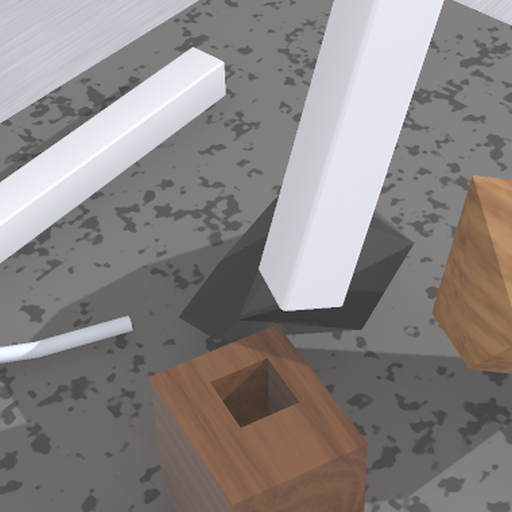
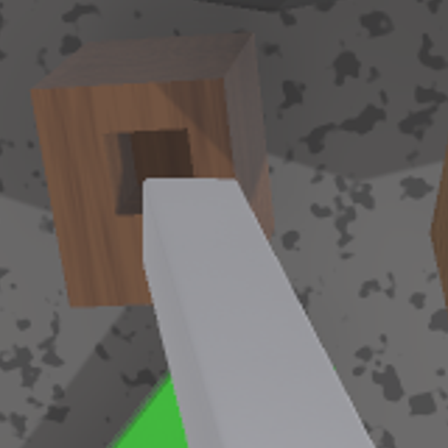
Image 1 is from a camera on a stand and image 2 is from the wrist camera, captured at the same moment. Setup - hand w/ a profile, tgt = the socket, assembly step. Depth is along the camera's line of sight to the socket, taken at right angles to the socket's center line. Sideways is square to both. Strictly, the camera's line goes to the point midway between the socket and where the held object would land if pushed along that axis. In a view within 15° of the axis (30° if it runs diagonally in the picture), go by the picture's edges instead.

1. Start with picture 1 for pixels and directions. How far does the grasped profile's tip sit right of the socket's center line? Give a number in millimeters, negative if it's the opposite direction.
10.9

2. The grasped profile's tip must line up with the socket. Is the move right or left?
left

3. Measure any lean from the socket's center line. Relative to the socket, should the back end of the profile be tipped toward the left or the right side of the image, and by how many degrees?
Toward the left side, 14 degrees

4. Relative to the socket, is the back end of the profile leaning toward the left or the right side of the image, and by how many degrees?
Toward the right side, 14 degrees

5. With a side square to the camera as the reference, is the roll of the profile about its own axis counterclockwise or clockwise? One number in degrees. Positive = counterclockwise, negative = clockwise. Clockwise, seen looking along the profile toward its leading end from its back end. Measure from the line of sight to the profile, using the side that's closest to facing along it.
33

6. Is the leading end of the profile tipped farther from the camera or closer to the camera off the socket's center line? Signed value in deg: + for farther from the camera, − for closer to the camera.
-7

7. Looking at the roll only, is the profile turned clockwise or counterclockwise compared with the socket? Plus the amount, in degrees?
8° clockwise

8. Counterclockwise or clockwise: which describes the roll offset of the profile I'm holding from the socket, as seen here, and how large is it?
Clockwise, 8°.

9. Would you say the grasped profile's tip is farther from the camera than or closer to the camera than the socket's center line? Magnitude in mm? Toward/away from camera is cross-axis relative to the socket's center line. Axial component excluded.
5.0 mm farther

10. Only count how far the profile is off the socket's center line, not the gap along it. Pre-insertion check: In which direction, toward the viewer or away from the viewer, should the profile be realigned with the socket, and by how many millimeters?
Toward the viewer, 5.0 mm
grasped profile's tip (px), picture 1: (300, 286)
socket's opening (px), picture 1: (254, 392)
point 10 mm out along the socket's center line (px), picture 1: (253, 363)
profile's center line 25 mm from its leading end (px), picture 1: (328, 195)
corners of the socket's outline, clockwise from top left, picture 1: (209, 382), (267, 358), (299, 402), (240, 428)
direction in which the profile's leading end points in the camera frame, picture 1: [-0.19, 0.81, 0.56]
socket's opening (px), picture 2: (151, 172)
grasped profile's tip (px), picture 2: (190, 224)
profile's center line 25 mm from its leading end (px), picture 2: (209, 274)
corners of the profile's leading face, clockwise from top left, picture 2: (143, 177), (238, 179), (235, 268), (143, 268)
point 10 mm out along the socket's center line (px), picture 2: (140, 188)
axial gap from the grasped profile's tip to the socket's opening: 29.6 mm
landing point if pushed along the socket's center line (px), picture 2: (217, 173)
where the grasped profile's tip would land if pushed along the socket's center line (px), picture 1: (300, 374)

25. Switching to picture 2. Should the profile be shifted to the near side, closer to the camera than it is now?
No

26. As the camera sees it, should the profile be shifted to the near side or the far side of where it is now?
the far side
